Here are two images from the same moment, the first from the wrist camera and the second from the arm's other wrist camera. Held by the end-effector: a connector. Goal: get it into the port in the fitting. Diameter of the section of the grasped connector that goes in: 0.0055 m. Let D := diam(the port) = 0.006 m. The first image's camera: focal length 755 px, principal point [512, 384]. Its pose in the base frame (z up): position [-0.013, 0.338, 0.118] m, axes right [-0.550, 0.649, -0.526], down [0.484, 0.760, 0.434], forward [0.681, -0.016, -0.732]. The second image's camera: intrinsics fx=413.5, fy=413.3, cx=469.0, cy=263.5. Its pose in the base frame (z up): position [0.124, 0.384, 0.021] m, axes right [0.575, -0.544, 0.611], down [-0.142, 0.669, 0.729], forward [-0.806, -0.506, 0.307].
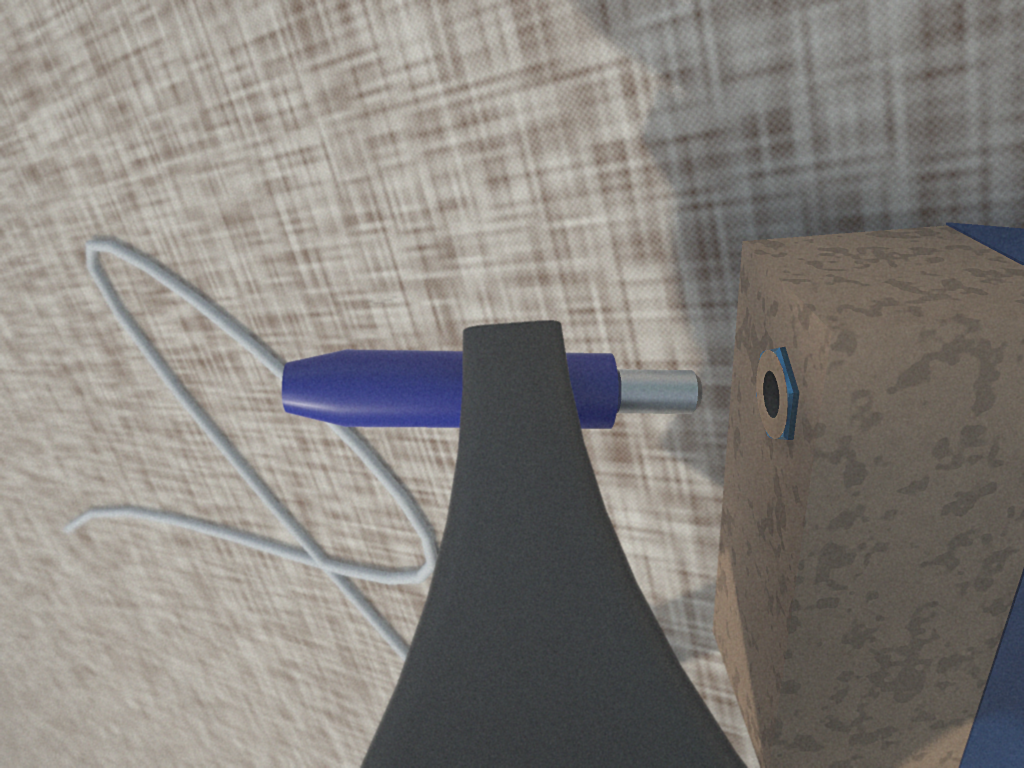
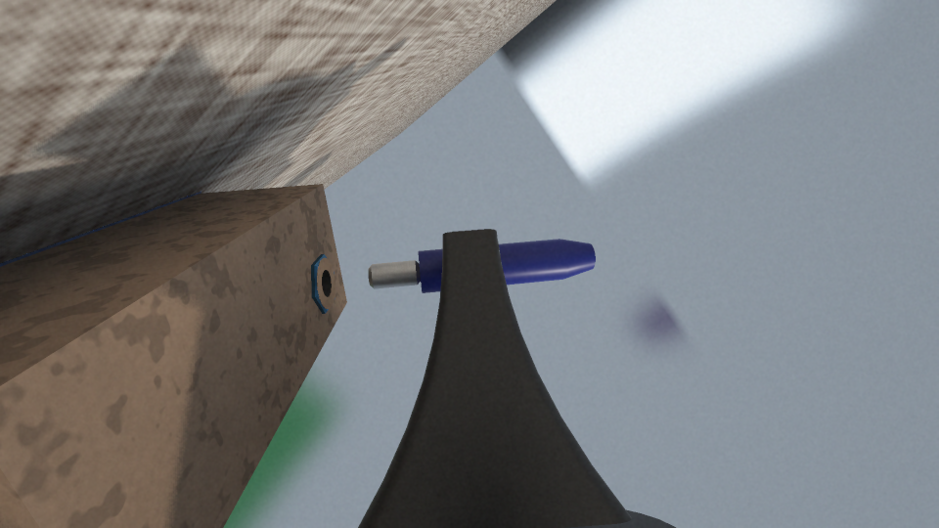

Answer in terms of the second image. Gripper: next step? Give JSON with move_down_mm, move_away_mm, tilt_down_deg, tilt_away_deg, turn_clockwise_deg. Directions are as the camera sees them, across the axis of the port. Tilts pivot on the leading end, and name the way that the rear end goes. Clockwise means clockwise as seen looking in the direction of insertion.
{"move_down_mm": 0.7, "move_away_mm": -0.7, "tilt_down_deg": 1, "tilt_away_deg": -7, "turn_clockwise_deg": 0}

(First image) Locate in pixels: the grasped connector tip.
[697, 392]

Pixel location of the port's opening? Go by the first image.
[771, 394]

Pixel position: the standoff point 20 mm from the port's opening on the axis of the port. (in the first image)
[611, 406]

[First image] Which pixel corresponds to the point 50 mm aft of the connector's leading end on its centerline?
[289, 387]

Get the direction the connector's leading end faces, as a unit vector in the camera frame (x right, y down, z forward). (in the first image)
[1.00, 0.01, 0.07]

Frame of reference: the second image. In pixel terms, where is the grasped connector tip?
[369, 276]

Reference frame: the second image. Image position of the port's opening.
[326, 283]

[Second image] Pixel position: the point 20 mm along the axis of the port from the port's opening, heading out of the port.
[418, 276]

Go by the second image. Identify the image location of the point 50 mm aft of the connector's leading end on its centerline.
[589, 256]

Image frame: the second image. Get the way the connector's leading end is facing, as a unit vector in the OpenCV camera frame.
[-0.99, 0.09, -0.11]

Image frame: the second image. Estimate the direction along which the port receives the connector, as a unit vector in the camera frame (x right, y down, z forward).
[-1.00, 0.08, 0.01]

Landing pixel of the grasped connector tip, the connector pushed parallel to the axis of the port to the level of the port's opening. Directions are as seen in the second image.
[327, 280]

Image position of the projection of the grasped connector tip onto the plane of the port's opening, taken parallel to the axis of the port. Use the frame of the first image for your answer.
[771, 386]

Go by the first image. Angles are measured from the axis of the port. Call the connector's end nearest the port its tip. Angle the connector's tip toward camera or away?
toward

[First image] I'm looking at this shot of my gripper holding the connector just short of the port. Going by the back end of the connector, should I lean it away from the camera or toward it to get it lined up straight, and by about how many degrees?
Away from the camera, 5°
